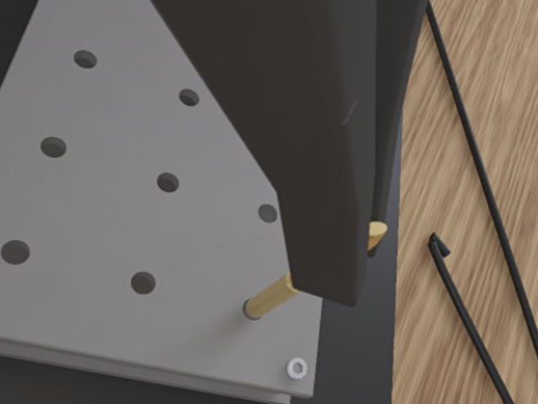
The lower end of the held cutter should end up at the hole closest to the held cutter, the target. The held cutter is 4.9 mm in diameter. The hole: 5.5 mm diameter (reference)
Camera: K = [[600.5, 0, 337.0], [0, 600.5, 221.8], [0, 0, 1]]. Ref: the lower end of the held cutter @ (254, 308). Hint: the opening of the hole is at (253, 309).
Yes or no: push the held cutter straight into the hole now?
Yes. It's lined up and straight, so push it straight in.
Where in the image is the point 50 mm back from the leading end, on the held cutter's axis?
(355, 241)
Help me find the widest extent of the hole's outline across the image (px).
23 px
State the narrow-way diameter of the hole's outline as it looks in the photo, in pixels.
21 px
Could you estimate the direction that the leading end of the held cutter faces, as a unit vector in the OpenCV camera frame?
[-0.46, 0.35, 0.82]
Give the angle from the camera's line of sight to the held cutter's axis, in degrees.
24°
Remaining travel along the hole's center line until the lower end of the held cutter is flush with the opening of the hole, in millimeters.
1.3 mm
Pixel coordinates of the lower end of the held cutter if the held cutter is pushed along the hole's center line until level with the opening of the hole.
(253, 309)
